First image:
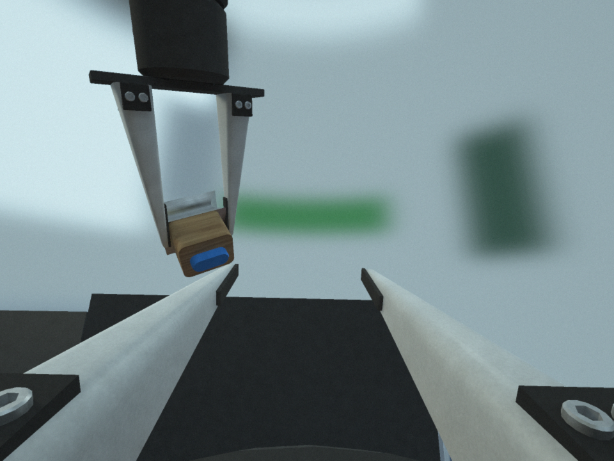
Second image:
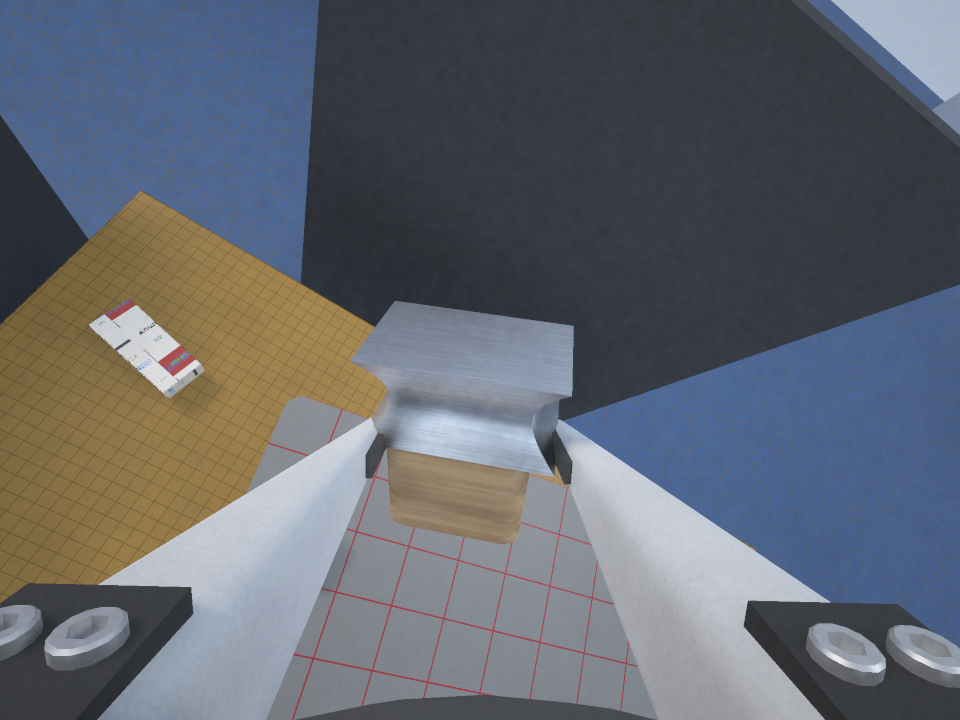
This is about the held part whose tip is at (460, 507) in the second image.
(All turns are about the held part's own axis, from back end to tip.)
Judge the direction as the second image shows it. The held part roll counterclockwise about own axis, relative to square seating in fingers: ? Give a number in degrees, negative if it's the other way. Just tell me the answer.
-10

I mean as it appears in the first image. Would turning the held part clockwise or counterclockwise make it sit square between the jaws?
clockwise

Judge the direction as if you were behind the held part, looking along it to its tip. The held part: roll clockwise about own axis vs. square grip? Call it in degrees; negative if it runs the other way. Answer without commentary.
10

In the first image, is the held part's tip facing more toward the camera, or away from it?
toward

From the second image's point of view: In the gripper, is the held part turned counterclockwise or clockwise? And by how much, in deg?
clockwise, 10°

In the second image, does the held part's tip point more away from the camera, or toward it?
away
